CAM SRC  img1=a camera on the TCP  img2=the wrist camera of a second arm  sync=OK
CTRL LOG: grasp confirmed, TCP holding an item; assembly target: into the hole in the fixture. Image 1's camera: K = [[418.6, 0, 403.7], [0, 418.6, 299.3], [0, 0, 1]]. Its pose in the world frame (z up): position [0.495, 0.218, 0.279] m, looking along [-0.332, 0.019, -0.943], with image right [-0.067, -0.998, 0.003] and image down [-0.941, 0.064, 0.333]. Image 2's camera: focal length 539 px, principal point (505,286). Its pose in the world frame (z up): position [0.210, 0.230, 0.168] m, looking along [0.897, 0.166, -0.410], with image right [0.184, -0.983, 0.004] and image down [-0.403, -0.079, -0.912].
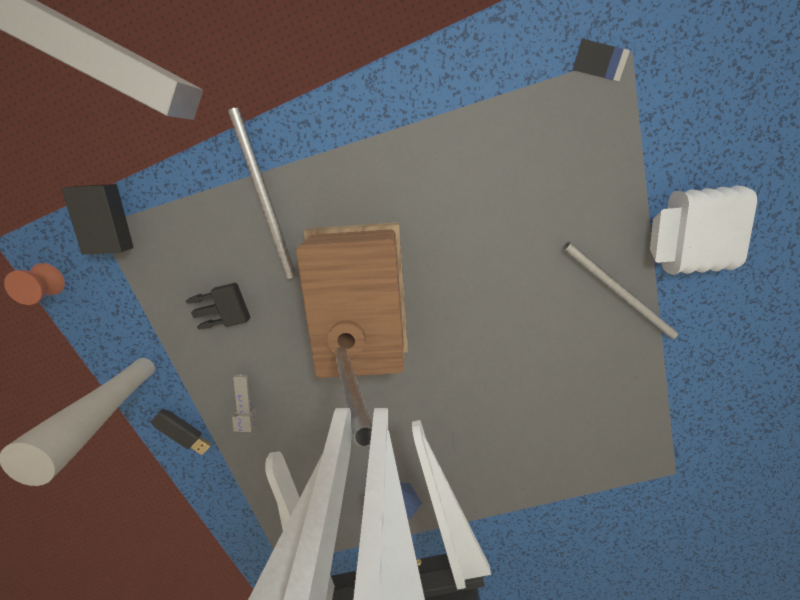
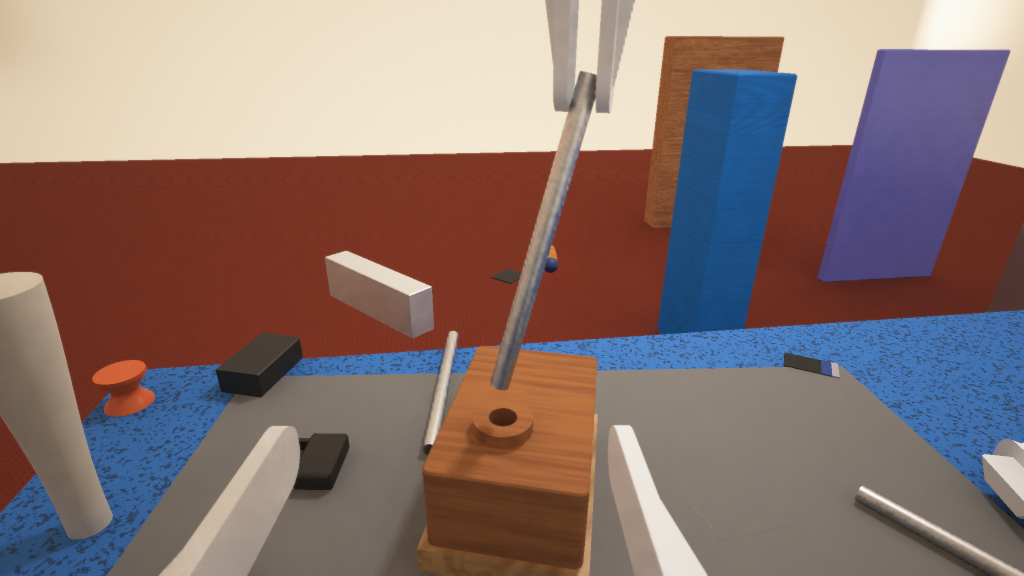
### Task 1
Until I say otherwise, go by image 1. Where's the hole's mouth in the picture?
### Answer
(346,341)
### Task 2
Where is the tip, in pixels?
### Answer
(340,352)
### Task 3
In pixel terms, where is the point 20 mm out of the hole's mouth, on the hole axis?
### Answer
(341,355)
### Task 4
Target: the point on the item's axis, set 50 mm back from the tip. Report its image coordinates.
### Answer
(347,377)
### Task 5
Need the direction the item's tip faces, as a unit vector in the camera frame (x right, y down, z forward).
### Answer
[-0.22, -0.13, 0.97]
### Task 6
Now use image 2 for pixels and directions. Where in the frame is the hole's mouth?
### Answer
(503,417)
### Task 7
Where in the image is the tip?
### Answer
(499,385)
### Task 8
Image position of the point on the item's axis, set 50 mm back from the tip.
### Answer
(534,264)
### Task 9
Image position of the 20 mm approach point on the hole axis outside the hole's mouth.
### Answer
(503,374)
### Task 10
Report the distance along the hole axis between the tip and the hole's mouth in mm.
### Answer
15 mm
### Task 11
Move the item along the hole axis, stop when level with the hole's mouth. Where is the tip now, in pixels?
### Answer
(499,417)
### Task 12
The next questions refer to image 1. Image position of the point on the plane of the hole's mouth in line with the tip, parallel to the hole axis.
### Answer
(344,342)
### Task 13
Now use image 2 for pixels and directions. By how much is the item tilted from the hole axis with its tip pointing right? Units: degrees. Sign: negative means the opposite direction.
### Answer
-15
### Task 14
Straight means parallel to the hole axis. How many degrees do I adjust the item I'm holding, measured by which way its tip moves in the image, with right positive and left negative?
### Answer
15°
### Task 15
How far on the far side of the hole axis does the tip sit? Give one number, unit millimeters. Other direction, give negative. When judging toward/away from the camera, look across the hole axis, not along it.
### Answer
0
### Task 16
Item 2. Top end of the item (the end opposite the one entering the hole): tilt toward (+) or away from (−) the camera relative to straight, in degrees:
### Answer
-8°
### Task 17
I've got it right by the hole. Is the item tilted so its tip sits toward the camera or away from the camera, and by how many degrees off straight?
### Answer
Tip toward the camera, 8°
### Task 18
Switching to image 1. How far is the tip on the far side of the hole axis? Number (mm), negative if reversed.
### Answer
+1
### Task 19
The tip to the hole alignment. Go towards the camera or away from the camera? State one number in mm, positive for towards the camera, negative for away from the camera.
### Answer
+1
